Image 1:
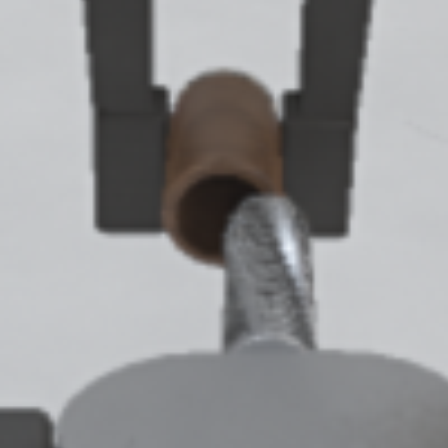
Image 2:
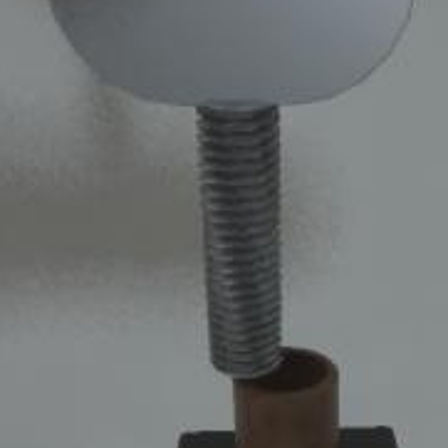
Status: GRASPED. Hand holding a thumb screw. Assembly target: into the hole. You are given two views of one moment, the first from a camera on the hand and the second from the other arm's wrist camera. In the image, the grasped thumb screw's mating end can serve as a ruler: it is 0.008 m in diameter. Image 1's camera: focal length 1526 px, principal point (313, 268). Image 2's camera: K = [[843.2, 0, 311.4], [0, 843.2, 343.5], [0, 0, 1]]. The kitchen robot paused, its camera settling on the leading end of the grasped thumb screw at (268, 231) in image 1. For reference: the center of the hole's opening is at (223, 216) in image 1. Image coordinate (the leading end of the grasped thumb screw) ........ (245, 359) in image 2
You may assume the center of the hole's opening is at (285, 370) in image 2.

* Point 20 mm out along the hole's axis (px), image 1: (222, 327)
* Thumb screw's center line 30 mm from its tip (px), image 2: (237, 81)
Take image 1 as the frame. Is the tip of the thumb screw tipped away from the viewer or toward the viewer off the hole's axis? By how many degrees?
Away, 5°
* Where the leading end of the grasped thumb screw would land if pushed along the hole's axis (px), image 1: (268, 227)
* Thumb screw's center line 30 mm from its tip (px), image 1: (269, 385)
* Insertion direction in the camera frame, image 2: [0.01, 0.88, 0.47]
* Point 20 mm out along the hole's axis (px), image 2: (281, 192)
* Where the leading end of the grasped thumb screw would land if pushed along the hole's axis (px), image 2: (246, 366)
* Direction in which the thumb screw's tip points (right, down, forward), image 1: [-0.03, -0.42, 0.91]
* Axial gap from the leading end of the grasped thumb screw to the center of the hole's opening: 0.9 mm
